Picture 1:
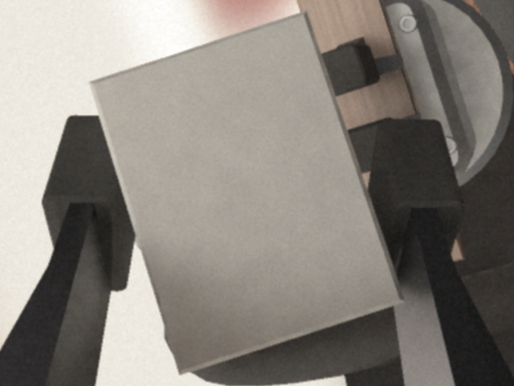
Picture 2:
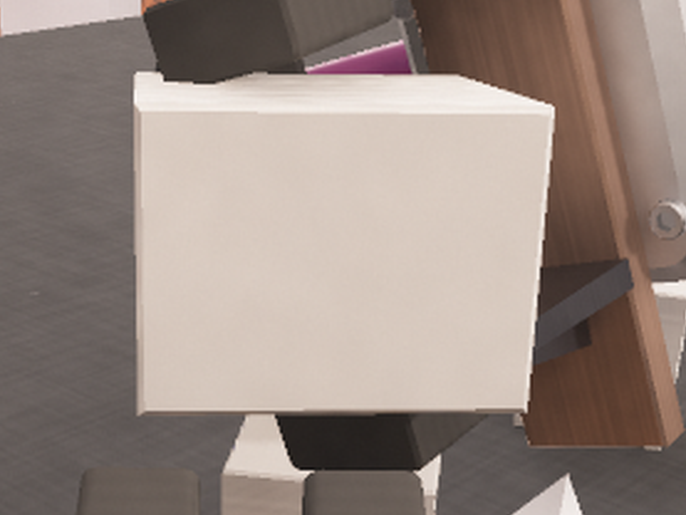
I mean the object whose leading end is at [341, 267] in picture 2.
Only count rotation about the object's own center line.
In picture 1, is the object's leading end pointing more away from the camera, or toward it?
away
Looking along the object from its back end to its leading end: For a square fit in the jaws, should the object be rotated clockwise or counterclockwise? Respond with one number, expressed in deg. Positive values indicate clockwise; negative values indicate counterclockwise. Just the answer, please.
19
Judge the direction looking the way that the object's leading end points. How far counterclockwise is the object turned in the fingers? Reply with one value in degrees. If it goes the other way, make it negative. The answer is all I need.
19
